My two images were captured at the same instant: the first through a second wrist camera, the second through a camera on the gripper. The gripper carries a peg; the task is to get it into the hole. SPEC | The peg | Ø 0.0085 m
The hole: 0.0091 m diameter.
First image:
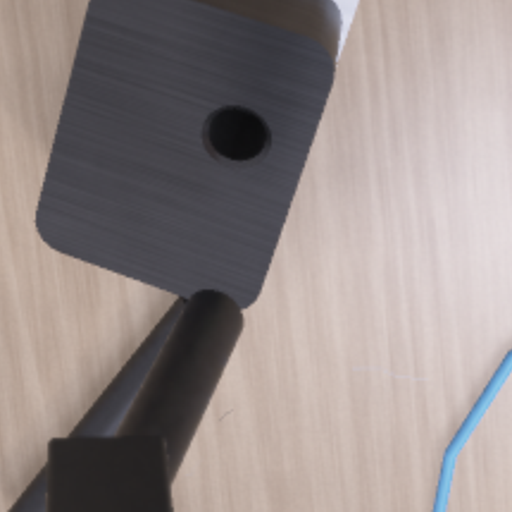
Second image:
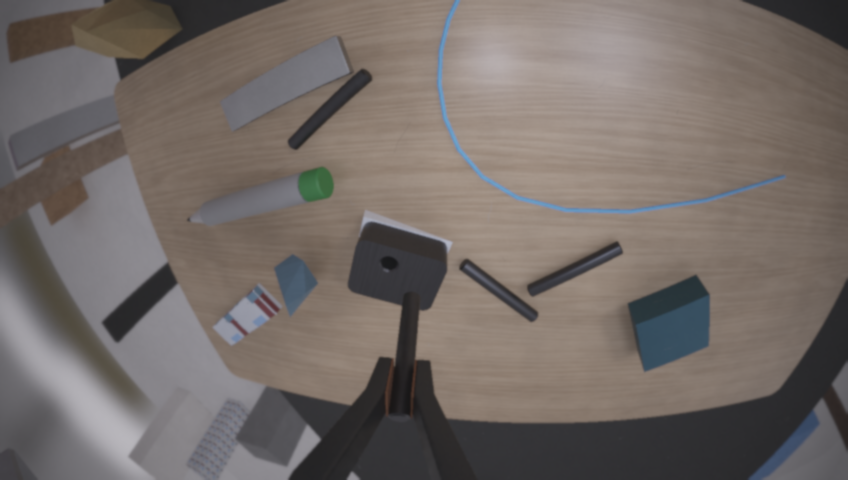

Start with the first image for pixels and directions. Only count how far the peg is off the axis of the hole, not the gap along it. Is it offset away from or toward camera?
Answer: Away
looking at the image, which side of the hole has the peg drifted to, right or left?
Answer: right
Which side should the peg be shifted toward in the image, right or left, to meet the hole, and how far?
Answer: Left, 4.0 mm
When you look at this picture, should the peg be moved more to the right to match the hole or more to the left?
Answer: left
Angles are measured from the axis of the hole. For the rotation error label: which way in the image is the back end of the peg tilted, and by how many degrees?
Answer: Left, 8°
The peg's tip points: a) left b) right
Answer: b
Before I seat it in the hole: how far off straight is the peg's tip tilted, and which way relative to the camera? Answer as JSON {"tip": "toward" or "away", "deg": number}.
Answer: {"tip": "toward", "deg": 2}
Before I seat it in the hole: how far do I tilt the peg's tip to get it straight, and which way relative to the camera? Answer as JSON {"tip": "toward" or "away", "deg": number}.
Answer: {"tip": "away", "deg": 2}
